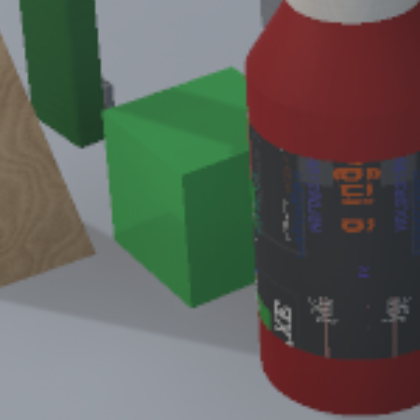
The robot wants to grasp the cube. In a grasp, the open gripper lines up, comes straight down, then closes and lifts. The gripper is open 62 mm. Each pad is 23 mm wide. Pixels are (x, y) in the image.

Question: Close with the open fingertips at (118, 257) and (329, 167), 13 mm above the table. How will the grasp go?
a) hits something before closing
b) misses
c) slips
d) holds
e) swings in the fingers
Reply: d
